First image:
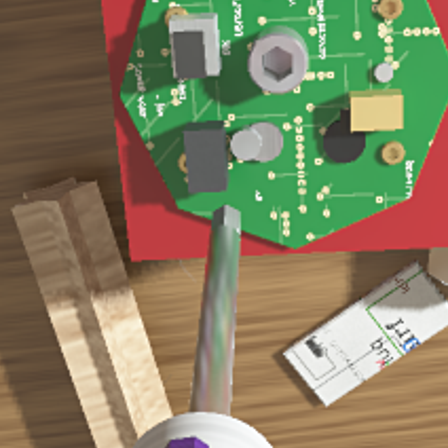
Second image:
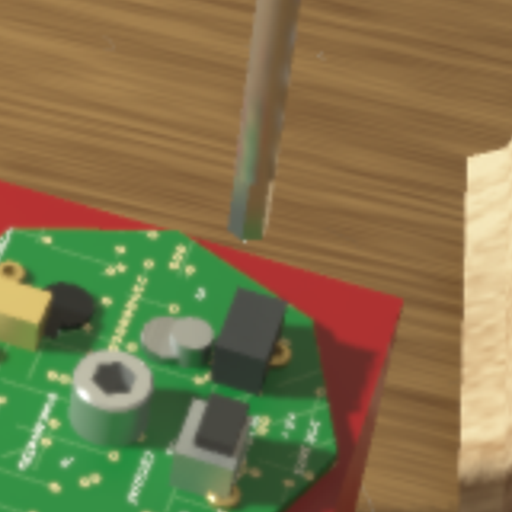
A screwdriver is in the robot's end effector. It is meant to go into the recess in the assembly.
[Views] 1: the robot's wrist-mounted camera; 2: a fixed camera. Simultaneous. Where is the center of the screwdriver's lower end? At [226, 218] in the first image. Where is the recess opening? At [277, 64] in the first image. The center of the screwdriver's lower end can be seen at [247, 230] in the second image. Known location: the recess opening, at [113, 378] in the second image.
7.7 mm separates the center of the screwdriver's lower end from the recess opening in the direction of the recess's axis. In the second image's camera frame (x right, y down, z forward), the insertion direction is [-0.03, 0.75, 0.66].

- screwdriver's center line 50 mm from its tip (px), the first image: [214, 348]
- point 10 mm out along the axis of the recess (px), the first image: [275, 76]
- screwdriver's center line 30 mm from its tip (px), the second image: [272, 47]
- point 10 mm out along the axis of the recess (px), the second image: [121, 324]
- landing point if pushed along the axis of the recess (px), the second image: [240, 271]
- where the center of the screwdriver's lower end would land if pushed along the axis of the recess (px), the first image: [229, 204]
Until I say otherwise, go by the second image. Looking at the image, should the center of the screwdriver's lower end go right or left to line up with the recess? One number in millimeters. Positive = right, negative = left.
-14
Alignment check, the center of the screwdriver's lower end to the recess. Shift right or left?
left
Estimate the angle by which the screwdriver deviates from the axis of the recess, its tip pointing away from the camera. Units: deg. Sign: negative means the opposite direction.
-4
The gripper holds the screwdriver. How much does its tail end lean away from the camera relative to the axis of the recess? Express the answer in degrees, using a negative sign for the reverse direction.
4
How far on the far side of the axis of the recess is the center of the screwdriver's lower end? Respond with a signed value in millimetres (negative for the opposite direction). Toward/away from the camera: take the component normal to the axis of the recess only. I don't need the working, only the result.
22
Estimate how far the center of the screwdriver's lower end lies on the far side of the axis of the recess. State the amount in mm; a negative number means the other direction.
22
